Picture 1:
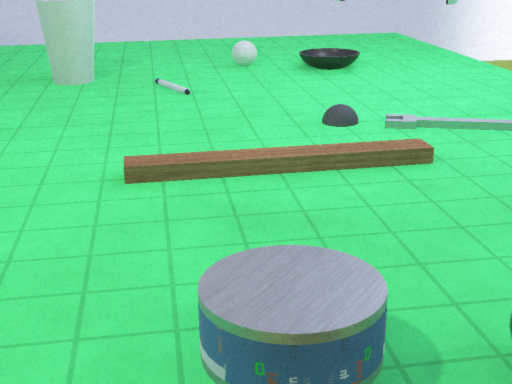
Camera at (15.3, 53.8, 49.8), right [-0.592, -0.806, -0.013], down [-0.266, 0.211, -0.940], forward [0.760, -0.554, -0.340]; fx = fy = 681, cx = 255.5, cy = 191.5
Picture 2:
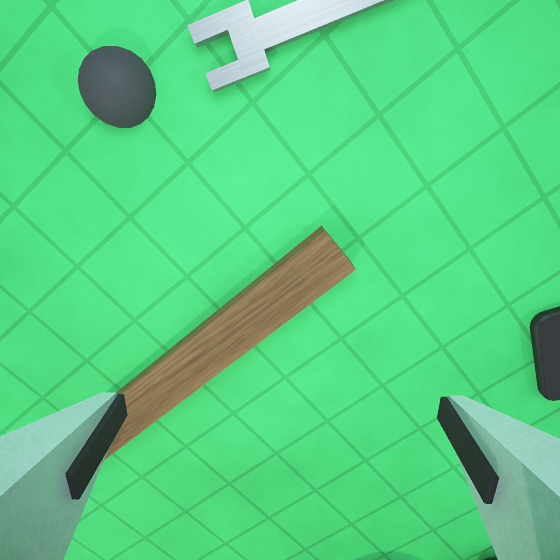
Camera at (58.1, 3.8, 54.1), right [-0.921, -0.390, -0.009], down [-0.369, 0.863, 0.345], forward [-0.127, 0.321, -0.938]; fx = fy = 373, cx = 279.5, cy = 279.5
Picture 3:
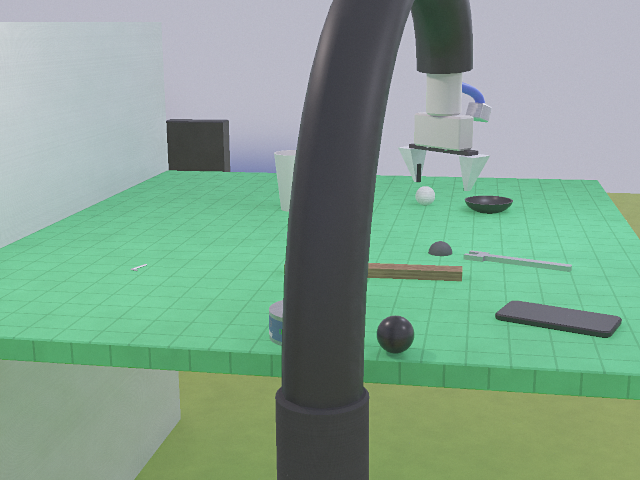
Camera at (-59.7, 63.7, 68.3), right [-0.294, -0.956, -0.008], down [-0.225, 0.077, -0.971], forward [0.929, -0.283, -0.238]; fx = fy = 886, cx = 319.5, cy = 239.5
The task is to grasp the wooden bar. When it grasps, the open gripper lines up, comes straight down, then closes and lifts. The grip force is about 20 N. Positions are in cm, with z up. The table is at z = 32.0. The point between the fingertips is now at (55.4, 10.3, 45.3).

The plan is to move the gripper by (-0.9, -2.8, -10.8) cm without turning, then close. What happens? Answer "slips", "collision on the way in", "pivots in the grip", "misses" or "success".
misses
